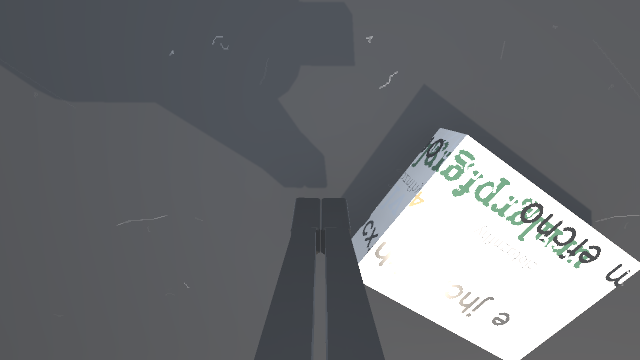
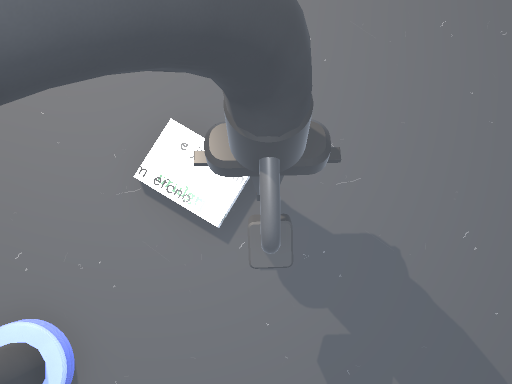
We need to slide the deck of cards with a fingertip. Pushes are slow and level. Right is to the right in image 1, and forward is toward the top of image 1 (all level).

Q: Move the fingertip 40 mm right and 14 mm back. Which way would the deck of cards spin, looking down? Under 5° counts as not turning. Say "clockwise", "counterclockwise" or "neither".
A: neither

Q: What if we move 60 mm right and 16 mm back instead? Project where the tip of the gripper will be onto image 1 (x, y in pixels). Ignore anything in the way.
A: (466, 245)

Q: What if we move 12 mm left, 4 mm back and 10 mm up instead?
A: (286, 231)

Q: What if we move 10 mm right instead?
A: (346, 210)

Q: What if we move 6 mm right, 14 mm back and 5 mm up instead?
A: (337, 248)

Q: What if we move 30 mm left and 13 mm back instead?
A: (248, 239)

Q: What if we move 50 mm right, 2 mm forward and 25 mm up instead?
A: (496, 245)
